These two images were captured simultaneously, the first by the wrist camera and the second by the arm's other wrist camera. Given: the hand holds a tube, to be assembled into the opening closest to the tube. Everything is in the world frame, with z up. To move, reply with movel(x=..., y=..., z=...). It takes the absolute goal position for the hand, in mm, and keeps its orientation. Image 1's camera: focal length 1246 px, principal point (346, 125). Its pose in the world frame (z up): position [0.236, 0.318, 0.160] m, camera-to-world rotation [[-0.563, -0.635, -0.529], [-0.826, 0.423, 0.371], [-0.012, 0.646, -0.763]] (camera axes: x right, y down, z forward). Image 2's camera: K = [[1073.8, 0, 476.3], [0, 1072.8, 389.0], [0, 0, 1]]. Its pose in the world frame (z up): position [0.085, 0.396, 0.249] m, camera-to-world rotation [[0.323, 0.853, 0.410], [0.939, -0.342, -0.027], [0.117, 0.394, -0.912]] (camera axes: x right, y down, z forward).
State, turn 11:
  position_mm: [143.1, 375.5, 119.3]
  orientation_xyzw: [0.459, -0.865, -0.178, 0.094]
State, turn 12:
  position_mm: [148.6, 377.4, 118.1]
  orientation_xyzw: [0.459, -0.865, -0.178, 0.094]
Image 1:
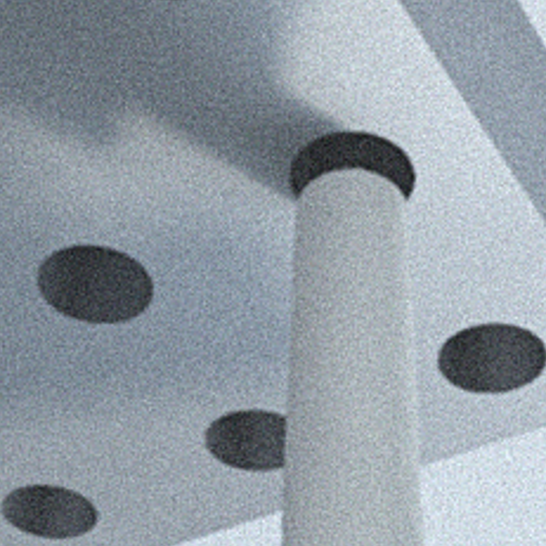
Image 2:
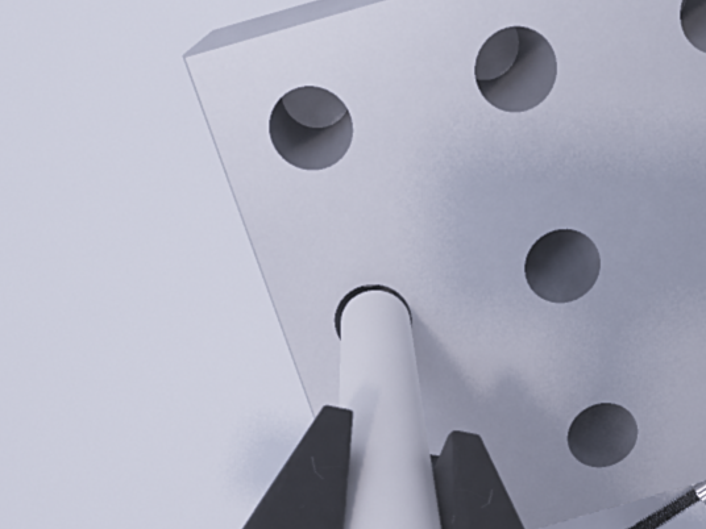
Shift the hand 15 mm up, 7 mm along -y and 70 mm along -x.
movel(x=78.6, y=370.4, z=133.1)
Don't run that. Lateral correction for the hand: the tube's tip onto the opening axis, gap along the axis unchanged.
movel(x=149.5, y=376.7, z=118.1)
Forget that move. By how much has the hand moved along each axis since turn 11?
[5.5, 1.9, -1.2]
